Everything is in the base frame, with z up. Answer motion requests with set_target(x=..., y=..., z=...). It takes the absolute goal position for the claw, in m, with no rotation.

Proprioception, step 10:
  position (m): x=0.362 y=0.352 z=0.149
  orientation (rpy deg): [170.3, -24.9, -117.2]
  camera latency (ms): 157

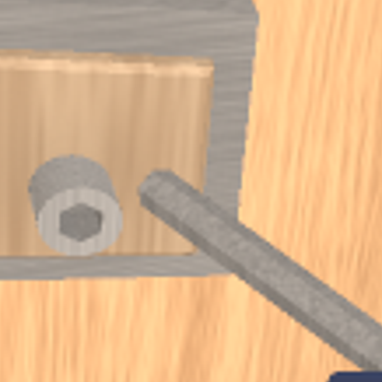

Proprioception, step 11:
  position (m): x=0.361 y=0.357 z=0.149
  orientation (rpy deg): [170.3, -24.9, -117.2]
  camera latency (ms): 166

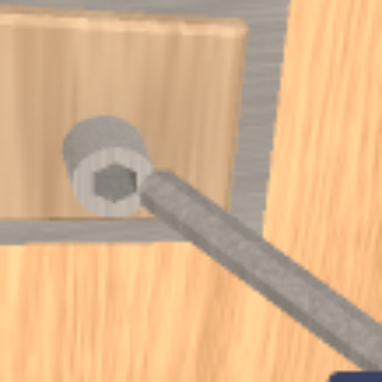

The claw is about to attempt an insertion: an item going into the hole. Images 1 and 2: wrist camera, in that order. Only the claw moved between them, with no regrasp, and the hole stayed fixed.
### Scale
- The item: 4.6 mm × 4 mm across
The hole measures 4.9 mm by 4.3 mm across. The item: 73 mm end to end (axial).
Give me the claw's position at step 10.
x=0.362 y=0.352 z=0.149
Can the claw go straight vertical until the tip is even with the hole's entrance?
set_target(x=0.361, y=0.357, z=0.144)
